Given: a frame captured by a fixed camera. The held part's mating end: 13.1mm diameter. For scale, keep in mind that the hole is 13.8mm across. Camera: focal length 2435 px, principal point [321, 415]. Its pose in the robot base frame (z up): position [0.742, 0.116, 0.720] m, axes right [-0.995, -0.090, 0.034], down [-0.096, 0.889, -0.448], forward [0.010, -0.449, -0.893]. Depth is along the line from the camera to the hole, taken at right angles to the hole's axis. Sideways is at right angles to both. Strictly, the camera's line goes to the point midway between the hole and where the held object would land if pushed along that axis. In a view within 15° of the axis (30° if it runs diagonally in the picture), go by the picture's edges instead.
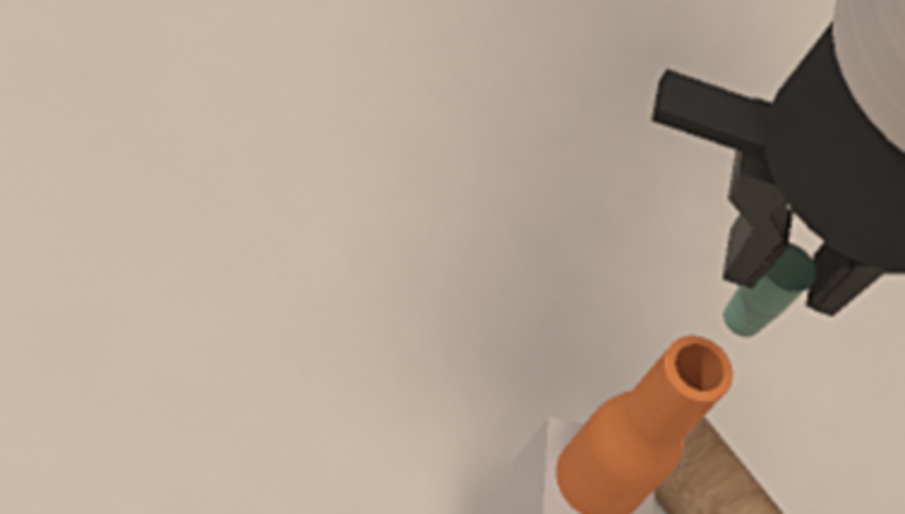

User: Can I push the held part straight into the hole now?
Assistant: Yes. It's lined up and straight, so slide it straight in.
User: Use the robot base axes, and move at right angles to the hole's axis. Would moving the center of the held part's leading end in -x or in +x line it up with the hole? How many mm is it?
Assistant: -x, 0.2 mm
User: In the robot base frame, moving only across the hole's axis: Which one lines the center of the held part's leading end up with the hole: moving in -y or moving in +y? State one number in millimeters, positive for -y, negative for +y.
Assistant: 0.1
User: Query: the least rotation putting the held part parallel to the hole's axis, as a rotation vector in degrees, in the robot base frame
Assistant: [0, 0, 0]
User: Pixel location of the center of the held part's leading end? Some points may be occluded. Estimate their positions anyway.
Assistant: [742, 318]
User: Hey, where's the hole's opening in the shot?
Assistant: [699, 367]
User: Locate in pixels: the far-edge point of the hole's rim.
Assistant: [714, 351]
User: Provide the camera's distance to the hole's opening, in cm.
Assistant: 64.0 cm
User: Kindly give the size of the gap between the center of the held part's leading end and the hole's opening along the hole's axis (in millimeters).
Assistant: 28.1 mm
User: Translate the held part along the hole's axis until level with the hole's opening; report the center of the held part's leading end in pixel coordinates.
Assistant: [698, 367]
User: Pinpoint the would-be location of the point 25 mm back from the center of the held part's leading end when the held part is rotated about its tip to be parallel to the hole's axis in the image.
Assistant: [784, 271]
